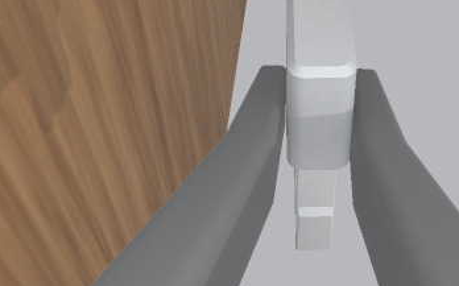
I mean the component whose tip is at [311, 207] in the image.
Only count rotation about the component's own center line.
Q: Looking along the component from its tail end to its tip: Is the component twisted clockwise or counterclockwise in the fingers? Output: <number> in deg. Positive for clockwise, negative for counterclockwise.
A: -4.3
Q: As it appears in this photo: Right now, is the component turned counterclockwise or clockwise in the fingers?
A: counterclockwise
